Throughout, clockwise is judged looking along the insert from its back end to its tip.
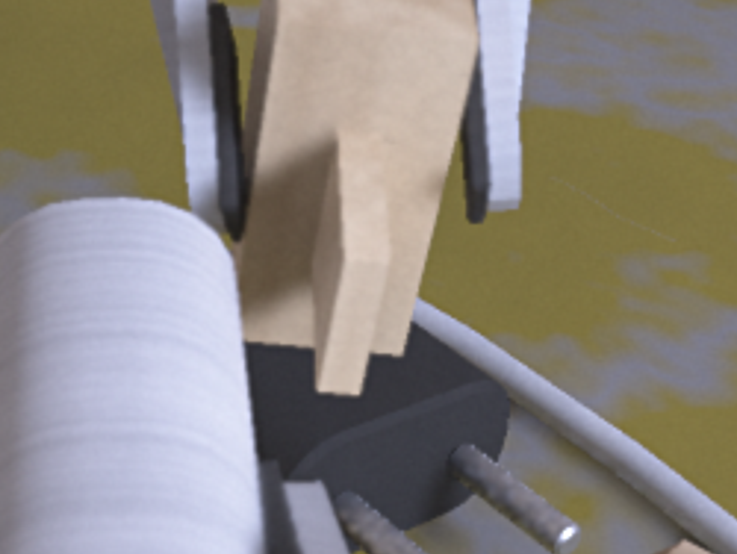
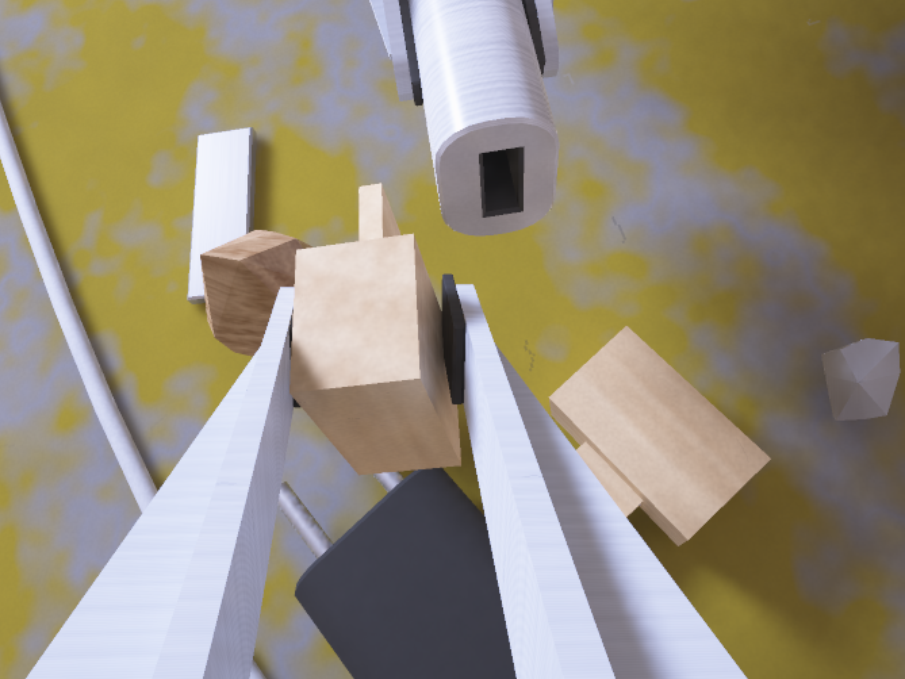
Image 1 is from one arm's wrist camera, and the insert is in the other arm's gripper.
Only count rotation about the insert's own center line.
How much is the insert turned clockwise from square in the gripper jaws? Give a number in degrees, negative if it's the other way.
-13
